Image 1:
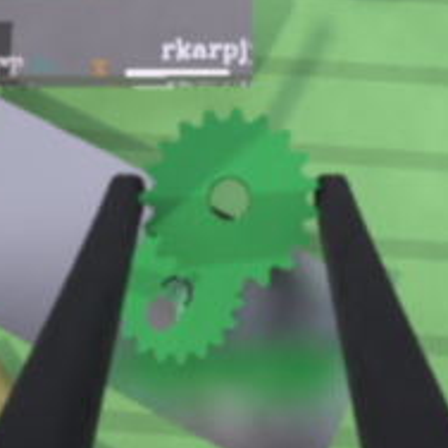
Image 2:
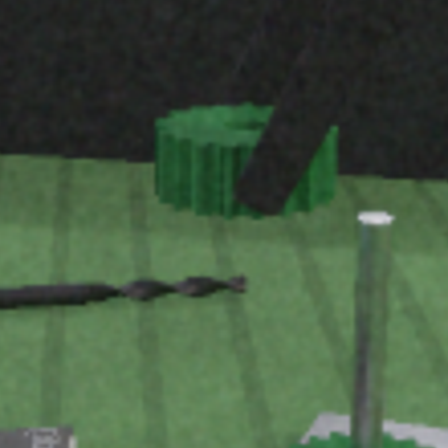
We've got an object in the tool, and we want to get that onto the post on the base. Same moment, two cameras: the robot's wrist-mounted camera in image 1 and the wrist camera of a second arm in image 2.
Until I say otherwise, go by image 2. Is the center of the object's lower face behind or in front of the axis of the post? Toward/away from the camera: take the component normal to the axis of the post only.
behind

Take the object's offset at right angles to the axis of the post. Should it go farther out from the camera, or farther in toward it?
Farther in toward the camera, 9.0 mm.

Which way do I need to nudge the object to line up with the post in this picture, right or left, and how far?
Right, 23.6 mm

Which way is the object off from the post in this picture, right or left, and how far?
Left, 23.6 mm
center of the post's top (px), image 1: (160, 314)
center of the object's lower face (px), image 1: (229, 199)
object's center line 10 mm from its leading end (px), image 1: (229, 198)
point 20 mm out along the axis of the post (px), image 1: (151, 327)
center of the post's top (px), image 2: (375, 218)
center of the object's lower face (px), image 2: (244, 194)
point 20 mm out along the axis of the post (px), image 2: (379, 107)
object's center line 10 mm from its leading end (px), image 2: (245, 140)
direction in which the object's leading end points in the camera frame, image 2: [-0.01, 0.94, 0.35]
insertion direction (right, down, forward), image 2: [-0.01, 0.94, 0.35]
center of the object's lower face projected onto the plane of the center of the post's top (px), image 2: (244, 200)
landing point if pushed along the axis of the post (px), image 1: (229, 199)
